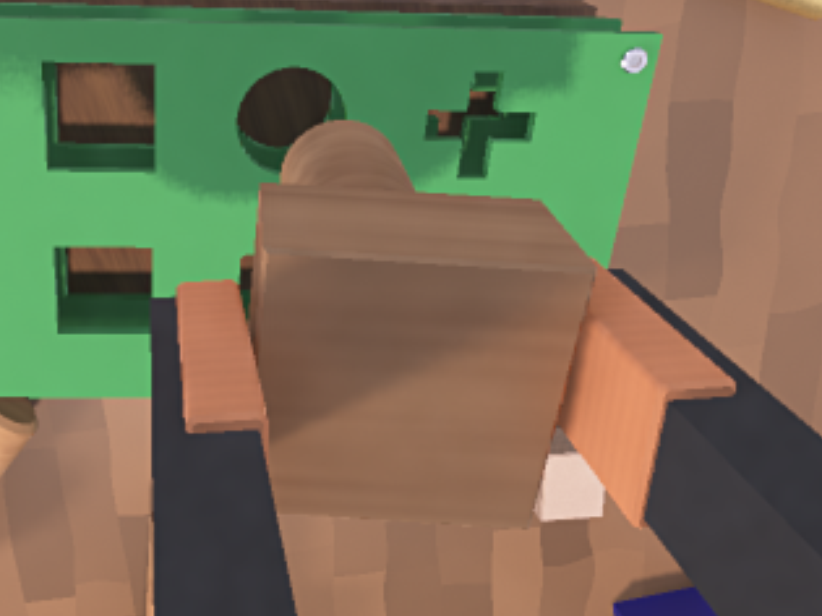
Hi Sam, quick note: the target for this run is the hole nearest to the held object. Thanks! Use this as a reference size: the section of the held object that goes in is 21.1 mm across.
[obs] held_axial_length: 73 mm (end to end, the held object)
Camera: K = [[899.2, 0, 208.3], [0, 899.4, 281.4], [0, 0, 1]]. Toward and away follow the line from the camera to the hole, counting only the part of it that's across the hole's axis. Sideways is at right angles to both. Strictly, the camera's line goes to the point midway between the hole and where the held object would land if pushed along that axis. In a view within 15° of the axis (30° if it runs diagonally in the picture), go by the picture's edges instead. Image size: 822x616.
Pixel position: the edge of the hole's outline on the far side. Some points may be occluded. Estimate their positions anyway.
(314, 169)

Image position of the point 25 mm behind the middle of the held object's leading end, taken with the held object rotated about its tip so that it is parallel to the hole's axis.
(366, 226)

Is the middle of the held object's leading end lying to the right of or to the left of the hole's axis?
right

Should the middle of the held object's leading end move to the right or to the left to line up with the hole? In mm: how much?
3.9 mm left

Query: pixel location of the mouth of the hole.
(291, 122)

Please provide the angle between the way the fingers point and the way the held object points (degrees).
6

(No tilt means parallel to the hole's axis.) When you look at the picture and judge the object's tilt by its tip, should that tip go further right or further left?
The tip should go further left.

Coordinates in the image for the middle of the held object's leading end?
(339, 174)

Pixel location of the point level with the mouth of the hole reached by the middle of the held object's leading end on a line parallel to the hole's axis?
(308, 115)

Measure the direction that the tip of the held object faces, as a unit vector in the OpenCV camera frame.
[0.03, -0.43, 0.90]

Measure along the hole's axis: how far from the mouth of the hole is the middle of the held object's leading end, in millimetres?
40.9 mm

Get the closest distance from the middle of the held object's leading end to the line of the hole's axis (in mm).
3.9
